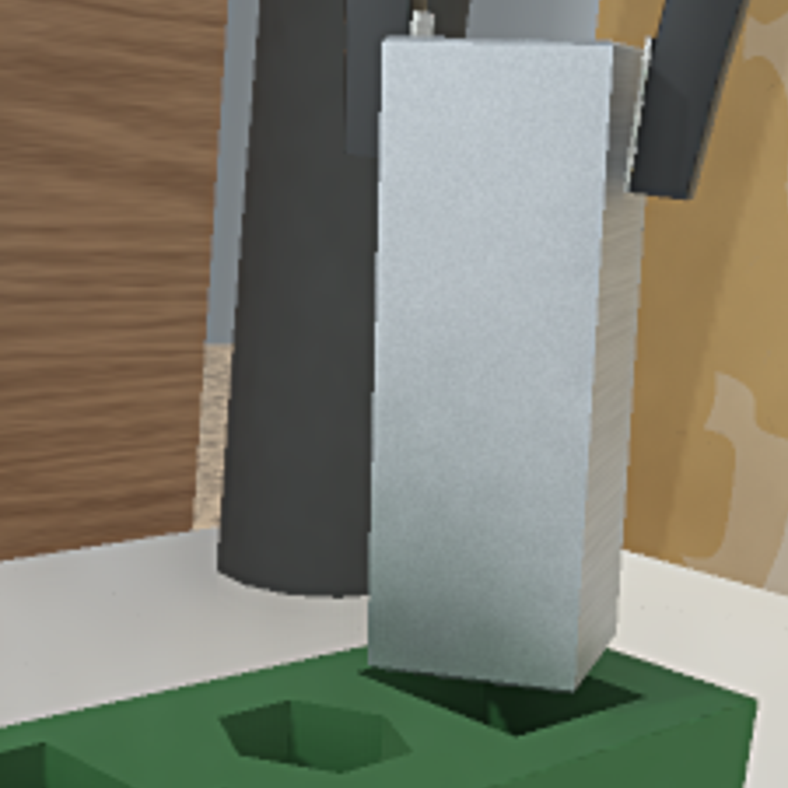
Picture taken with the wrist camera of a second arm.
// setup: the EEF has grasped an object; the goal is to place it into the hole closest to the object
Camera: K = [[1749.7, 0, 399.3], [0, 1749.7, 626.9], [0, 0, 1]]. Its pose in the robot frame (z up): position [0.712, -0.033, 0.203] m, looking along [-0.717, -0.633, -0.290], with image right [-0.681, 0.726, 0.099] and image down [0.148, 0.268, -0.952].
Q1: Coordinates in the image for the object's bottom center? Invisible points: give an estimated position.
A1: [496, 652]
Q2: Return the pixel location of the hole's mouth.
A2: [501, 684]
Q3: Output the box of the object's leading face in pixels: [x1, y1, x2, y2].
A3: [372, 616, 611, 693]
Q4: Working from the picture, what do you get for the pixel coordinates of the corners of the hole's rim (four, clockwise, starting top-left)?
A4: [353, 672], [489, 639], [648, 696], [515, 737]
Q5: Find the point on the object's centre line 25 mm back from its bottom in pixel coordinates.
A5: [502, 521]
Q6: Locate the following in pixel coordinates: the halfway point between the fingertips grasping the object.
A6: [516, 176]
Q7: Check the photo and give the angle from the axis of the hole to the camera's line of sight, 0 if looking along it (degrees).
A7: 72
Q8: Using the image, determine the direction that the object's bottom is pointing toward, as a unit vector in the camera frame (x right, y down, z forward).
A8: [-0.03, 0.96, 0.28]
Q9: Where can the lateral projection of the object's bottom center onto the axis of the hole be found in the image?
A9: [504, 663]
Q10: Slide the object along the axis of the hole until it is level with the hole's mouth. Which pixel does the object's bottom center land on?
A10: [493, 673]
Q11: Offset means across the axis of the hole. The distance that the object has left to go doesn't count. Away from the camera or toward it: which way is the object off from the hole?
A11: away
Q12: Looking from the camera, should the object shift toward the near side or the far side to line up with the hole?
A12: Near side
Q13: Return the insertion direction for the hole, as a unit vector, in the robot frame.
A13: [0.00, 0.00, -1.00]
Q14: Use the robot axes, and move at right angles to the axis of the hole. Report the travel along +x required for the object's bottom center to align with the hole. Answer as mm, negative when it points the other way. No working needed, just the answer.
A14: 4
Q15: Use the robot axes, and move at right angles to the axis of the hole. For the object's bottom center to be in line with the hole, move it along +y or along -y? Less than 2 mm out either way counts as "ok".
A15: +y
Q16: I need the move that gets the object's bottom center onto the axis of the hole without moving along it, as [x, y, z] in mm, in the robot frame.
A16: [3.8, 5.1, 0.0]
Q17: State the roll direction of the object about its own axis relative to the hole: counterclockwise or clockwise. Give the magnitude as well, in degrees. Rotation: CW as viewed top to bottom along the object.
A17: 25° counterclockwise
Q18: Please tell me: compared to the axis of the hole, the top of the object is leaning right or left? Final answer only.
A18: left
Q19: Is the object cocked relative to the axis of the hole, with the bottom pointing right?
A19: yes
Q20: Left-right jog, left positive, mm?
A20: -2 mm
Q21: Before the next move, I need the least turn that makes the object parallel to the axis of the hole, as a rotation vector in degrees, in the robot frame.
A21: [-3, -2, 0]
